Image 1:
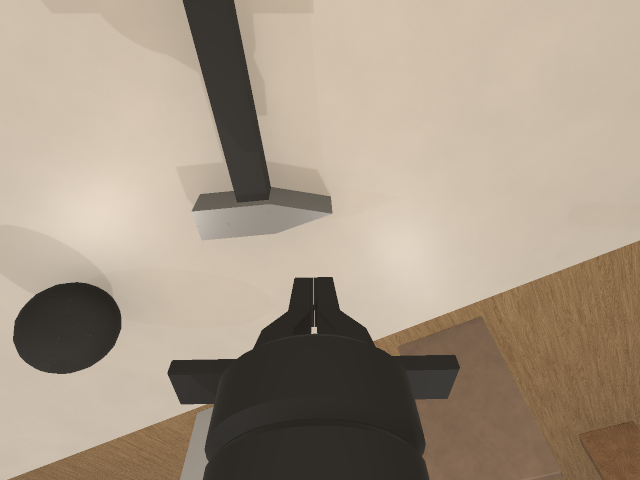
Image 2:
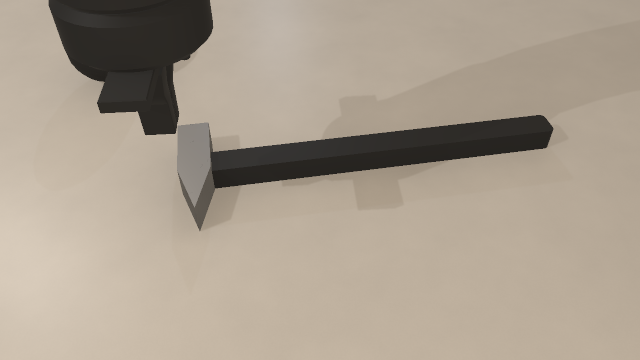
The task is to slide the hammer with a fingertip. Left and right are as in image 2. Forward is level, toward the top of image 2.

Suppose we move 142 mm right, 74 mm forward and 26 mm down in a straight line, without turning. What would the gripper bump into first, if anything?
Nothing
